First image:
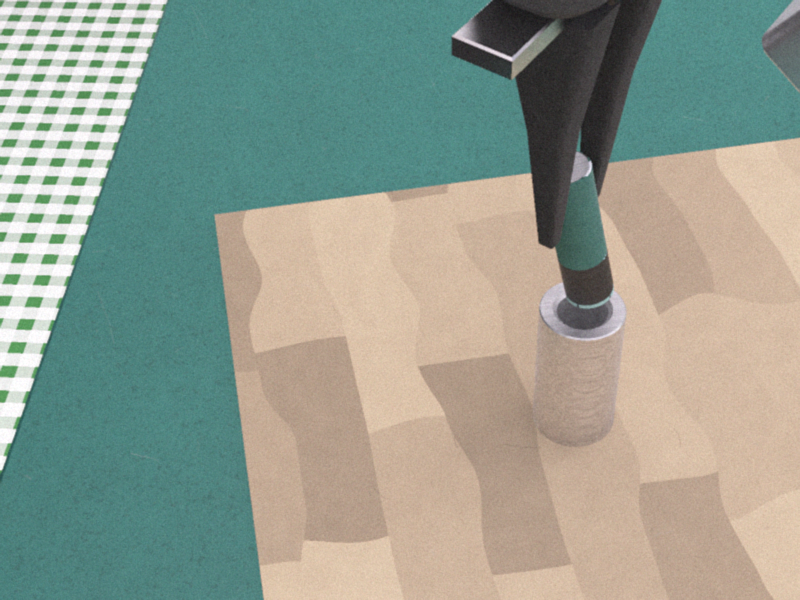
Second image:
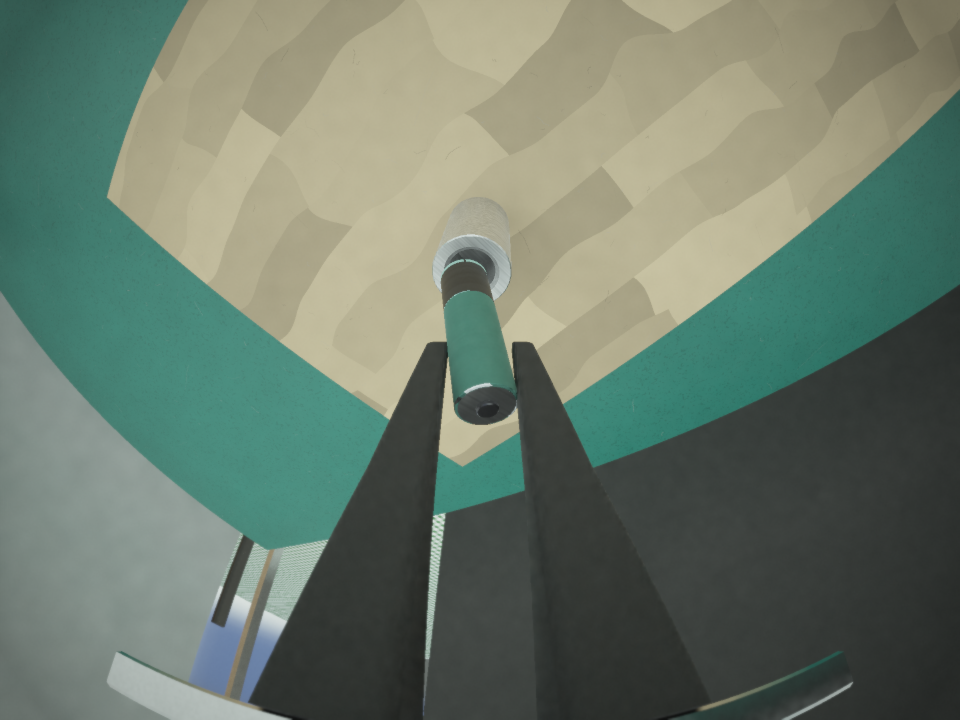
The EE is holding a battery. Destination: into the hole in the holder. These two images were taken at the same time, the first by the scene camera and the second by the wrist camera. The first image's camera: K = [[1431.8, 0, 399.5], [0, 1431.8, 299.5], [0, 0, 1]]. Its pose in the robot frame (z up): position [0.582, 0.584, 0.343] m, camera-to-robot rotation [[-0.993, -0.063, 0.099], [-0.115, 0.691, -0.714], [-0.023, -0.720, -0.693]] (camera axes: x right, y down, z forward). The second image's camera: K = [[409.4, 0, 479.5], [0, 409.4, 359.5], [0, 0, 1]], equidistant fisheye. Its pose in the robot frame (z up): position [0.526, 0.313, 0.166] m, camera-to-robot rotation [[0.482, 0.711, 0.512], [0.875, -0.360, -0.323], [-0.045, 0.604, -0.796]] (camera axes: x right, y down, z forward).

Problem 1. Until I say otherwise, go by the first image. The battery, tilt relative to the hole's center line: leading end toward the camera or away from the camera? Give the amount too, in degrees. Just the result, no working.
5.7 degrees away
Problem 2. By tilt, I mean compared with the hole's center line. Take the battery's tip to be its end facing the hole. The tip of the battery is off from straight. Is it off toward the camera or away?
away
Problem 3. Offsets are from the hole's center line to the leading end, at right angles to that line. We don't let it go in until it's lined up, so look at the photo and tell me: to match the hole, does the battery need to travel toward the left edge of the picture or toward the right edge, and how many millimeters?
Toward the left edge, 1.5 mm
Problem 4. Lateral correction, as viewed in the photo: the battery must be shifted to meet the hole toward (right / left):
Left
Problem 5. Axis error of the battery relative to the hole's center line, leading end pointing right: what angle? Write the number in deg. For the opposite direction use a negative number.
11.2
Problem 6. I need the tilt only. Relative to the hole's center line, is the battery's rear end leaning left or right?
Left
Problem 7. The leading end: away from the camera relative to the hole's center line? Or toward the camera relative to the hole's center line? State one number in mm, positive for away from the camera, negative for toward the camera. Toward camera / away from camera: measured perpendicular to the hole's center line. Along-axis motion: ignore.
1.5
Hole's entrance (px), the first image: (582, 308)
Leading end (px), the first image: (589, 290)
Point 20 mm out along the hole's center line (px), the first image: (587, 258)
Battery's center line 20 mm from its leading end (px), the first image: (580, 244)
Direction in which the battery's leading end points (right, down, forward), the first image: [0.23, 0.65, 0.72]
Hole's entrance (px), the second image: (471, 272)
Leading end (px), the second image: (463, 278)
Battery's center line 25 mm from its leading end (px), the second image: (473, 331)
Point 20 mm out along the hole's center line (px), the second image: (466, 303)
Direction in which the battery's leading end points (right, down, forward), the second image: [-0.13, -0.70, 0.70]
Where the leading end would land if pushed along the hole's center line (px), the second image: (465, 270)
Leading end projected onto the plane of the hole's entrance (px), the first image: (588, 305)
